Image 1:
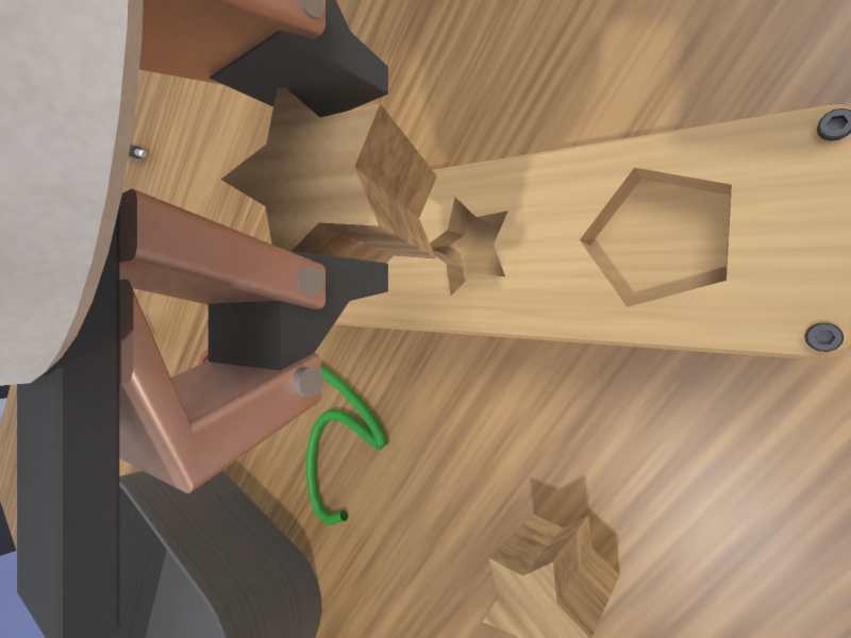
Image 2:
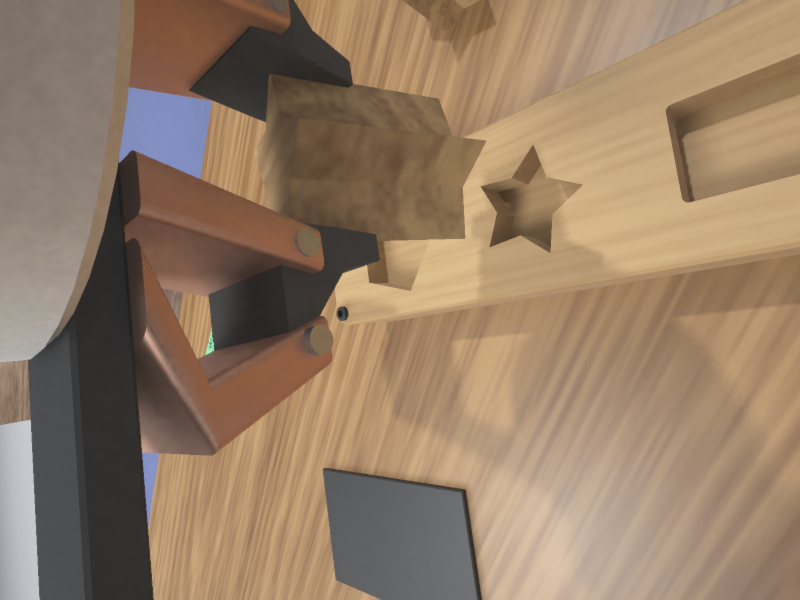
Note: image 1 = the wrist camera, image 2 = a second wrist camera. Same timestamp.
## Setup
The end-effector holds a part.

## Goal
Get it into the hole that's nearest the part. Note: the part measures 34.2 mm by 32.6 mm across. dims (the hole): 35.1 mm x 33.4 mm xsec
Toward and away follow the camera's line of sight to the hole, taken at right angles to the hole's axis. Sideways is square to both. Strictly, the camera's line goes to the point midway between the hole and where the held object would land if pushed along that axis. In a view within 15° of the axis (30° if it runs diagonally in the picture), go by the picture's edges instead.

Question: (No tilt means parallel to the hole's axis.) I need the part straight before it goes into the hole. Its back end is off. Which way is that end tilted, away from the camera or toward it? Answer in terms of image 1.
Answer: Toward the camera.
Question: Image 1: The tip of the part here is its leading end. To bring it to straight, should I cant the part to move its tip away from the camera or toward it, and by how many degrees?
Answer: Tip toward the camera, 17.0°
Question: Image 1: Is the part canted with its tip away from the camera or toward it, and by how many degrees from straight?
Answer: Tip away from the camera, 17.0°
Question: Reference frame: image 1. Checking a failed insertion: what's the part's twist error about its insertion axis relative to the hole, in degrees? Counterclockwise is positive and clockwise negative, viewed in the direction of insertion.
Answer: 2.6°
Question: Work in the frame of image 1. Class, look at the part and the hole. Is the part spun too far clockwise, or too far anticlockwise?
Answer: anticlockwise
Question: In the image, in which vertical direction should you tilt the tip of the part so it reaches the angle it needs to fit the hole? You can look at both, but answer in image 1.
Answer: Up
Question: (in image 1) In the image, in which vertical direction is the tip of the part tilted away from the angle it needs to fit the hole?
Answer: Down
